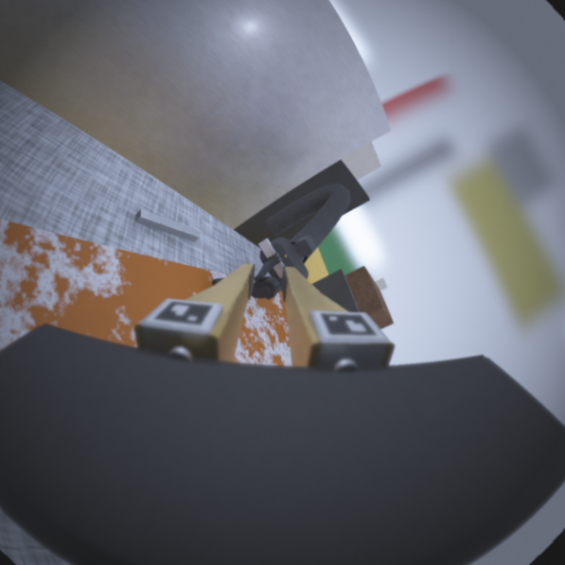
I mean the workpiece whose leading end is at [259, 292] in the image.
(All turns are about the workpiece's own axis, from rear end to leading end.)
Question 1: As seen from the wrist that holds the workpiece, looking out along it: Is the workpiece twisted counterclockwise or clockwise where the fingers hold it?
Counterclockwise

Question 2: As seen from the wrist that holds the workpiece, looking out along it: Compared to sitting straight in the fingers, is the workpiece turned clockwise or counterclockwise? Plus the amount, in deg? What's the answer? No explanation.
15° counterclockwise

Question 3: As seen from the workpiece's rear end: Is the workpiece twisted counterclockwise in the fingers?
Yes
